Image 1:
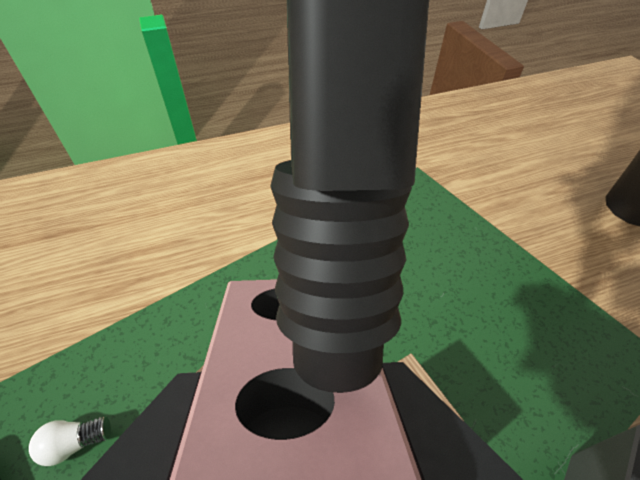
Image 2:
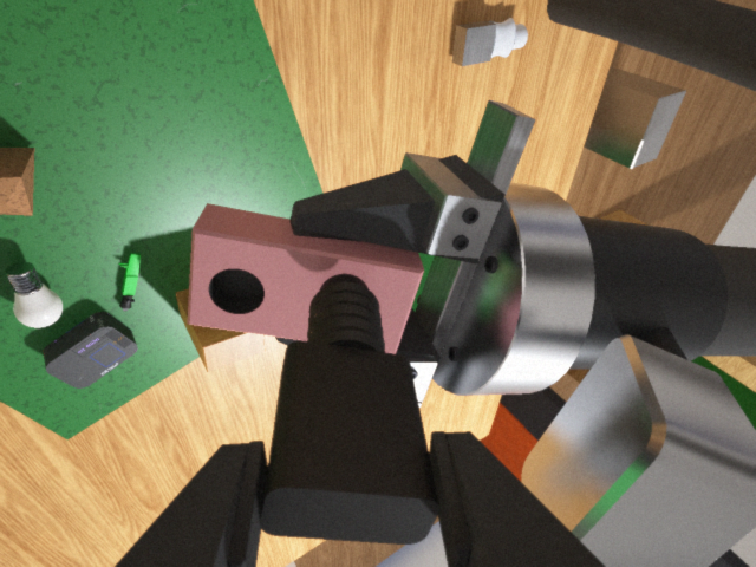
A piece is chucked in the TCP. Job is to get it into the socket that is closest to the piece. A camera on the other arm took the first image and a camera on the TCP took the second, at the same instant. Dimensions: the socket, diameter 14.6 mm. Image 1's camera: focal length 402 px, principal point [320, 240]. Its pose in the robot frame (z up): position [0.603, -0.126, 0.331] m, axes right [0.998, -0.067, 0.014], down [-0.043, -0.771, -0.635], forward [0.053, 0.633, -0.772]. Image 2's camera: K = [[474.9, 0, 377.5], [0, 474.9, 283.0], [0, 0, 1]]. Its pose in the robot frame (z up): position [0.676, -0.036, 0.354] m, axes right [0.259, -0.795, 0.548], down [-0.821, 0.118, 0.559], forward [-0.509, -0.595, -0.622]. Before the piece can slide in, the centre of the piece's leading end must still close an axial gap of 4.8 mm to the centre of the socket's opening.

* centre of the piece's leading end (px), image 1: [337, 363]
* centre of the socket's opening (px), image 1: [285, 399]
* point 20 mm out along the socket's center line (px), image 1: [280, 276]
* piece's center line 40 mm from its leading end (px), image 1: [342, 70]
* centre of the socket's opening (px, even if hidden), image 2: [343, 308]
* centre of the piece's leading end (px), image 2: [344, 294]
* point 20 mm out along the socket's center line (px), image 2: [344, 355]
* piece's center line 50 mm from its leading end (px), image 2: [348, 452]
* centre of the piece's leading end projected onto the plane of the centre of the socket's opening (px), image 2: [343, 284]
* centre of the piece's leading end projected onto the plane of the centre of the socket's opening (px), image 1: [337, 389]
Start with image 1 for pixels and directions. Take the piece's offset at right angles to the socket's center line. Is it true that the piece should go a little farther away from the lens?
No
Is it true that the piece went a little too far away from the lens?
Yes
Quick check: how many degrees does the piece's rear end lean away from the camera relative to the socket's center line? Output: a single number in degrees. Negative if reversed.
0
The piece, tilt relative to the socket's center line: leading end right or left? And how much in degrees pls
0 degrees
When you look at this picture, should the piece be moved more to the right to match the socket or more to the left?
left
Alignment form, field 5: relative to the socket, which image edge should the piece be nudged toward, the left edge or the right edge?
Left edge
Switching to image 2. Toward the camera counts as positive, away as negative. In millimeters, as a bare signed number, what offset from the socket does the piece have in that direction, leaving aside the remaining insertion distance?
8
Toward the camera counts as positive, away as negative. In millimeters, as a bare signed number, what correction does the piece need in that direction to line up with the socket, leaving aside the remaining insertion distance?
-8
